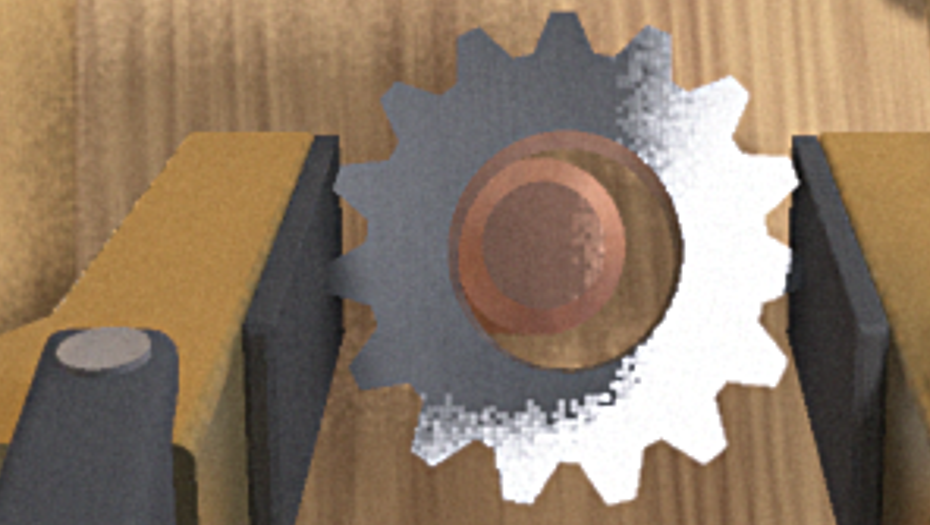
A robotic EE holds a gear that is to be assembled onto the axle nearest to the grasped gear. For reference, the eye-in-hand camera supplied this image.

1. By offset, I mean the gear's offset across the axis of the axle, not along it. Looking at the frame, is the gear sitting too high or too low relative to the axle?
Too low
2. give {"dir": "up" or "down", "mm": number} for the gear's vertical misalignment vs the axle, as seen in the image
{"dir": "down", "mm": 1.3}
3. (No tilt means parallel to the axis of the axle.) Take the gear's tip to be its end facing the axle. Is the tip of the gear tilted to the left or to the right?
The tip is tilted to the right.
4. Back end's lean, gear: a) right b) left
b
